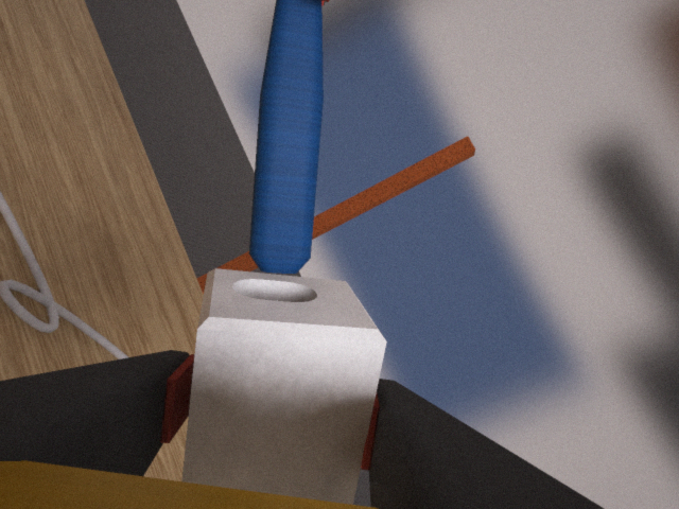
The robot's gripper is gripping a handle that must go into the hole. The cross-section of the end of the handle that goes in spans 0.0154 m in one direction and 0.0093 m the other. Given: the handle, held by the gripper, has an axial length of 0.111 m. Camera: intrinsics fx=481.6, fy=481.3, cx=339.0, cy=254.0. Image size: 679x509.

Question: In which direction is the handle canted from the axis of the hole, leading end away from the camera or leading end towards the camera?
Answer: towards

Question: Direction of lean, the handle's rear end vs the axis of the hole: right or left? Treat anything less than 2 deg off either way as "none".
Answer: left

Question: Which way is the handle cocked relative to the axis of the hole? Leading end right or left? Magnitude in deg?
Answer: right, 4 deg

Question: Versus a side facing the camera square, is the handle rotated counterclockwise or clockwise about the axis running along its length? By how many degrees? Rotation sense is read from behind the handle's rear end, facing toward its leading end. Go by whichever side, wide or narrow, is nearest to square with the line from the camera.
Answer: counterclockwise, 6 deg

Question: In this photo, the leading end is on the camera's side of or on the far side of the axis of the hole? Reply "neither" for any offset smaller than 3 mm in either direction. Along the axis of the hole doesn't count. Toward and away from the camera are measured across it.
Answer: far side

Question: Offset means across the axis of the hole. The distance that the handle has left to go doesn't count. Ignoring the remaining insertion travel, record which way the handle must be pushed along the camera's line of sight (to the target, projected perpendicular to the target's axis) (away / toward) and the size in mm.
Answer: Toward, 5.7 mm
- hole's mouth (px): (275, 290)
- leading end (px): (278, 271)
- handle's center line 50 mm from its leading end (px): (294, 66)
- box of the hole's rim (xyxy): [232, 279, 317, 302]
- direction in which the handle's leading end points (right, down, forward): [-0.09, 0.99, 0.09]
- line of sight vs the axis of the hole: 71 deg
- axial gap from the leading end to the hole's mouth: 3.0 mm
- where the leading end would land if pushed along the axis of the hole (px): (277, 282)
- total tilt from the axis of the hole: 10 deg
